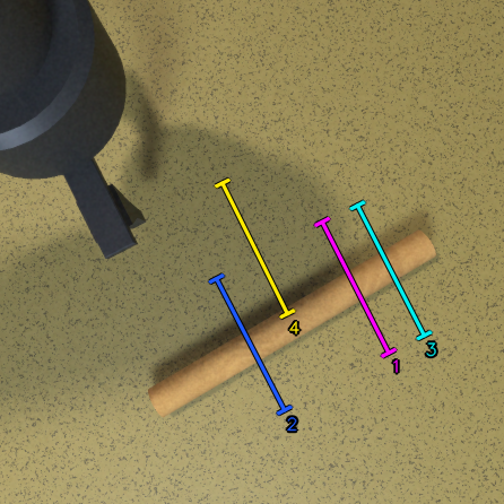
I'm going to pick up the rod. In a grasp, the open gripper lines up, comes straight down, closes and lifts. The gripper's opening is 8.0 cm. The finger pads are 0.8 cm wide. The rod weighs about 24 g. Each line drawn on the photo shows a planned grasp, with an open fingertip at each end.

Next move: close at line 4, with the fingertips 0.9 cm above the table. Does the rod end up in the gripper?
No
